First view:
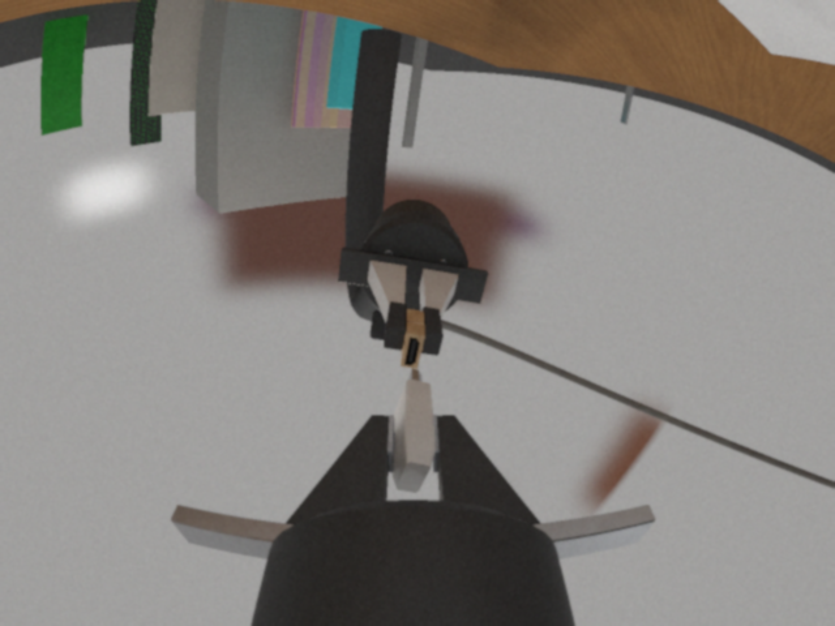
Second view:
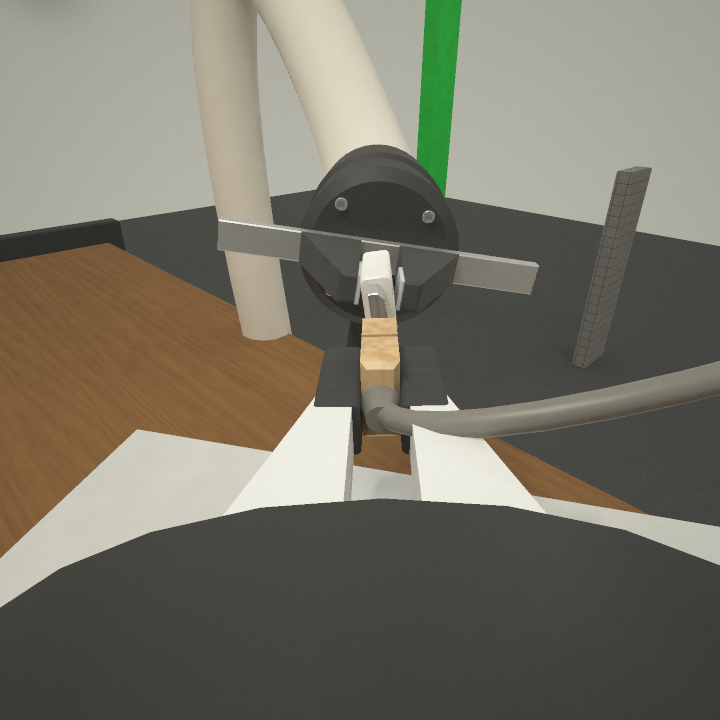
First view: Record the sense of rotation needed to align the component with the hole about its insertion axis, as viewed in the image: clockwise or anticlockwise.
anticlockwise

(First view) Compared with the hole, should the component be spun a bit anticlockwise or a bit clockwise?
anticlockwise
